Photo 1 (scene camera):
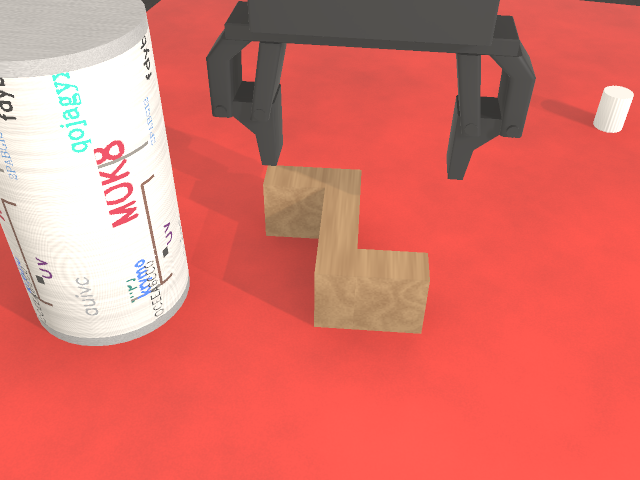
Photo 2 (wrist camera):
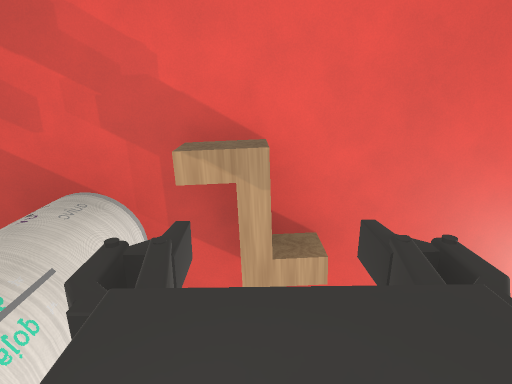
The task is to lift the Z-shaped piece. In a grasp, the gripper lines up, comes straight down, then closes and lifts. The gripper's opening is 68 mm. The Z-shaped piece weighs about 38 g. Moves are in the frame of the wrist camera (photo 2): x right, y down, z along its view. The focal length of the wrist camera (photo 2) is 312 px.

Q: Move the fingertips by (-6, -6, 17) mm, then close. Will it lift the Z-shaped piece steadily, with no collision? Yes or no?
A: No
